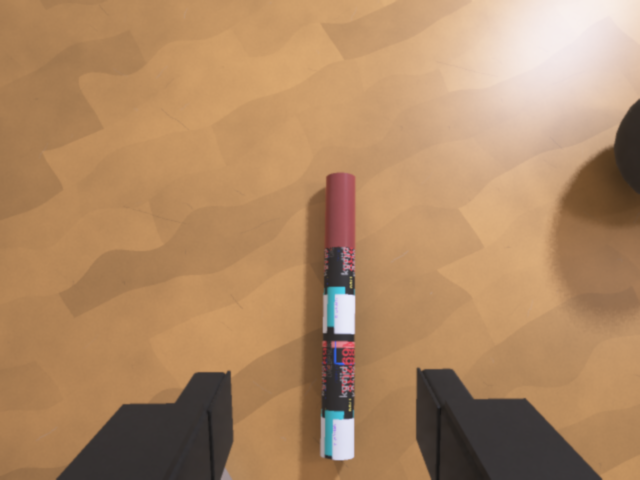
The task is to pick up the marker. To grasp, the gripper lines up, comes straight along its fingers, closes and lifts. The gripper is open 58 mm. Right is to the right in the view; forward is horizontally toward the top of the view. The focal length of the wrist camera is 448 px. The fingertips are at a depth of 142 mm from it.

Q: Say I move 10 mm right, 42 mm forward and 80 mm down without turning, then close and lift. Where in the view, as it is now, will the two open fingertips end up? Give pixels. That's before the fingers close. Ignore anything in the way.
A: (285, 297) and (399, 295)

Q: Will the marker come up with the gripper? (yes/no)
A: yes
